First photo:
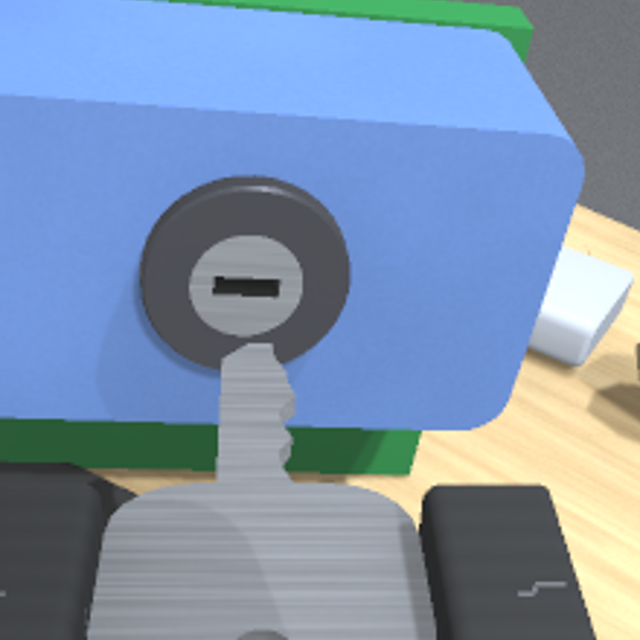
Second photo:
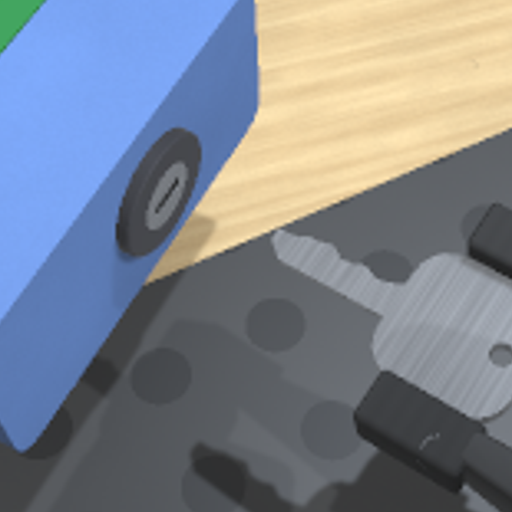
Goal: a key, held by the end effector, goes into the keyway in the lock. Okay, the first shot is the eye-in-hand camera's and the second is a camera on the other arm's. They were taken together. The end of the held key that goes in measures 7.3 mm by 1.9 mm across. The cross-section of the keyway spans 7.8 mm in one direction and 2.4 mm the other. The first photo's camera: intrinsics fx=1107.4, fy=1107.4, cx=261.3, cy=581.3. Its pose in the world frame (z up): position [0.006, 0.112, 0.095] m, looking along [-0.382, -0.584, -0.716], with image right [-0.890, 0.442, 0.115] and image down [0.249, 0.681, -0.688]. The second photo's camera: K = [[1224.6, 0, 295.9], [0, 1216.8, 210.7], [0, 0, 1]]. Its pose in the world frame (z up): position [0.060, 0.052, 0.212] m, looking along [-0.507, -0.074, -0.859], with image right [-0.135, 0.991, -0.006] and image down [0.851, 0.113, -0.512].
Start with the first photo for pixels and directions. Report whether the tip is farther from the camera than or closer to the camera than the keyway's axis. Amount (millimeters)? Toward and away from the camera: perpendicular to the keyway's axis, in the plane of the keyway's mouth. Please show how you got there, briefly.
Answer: The first photo: tip at [260, 351], keyway at [246, 287]
The second photo: tip at [276, 236], keyway at [166, 196]
Let g be the gap along the axis, d the offset away from the first photo's camera, and s the offset to the right in the first photo
s ≈ 0.3 mm
In the first photo it looks 6.2 mm out along the axis: 0.53 g + 0.85 d = 6.2
In the second photo it looks 19.4 mm out along the axis: 0.94 g + 0.34 d + 0.07 s = 19.4
Solving: g = 23.2 mm, d = -7.2 mm
Final answer: 7.2 mm closer
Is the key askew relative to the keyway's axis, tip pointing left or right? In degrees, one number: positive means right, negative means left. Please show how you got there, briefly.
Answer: Tip at [260, 351]
30 mm back along its center line: [261, 545]
If it were straight, that would be at [297, 573]
The difference has a component of 30.8 px left
At about 12.81 px/mm, that's 30.8 / 12.81 = 2.4 mm
Its rear end leans asin(2.4 / 30) = 5° that way, so its tip points right
Final answer: 5
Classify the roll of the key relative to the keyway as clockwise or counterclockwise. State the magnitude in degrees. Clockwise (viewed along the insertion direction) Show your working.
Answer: Across its tip, its midline runs from [249, 351] to [271, 351]
Matched to the keyway, that would run from [249, 350] to [271, 353]
So it's rolled about 6° counterclockwise
Final answer: 6 degrees counterclockwise
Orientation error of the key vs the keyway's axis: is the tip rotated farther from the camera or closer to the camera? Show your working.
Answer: Tip at [260, 351]
30 mm back along its center line: [261, 545]
If it were straight, that would be at [297, 573]
The difference has a component of 31.1 px closer to the camera
At about 8.9 px/mm, that's 31.1 / 8.9 = 3.5 mm
Its rear end leans asin(3.5 / 30) = 7° that way, so its tip points farther from the camera
Final answer: farther
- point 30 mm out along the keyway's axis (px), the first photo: [273, 453]
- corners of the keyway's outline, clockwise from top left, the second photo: [177, 176], [178, 183], [156, 216], [154, 209]
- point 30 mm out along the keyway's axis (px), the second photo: [315, 265]
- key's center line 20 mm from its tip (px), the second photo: [376, 290]
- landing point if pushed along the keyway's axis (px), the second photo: [158, 181]
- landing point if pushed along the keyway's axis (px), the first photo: [240, 230]
